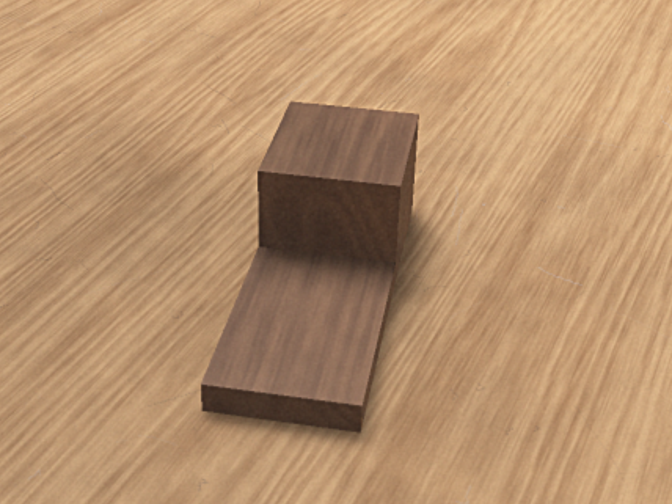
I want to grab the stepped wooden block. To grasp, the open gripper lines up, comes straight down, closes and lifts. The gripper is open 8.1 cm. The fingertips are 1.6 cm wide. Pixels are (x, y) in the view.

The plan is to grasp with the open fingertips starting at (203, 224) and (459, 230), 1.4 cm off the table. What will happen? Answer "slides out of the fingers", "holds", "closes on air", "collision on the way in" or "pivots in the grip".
holds
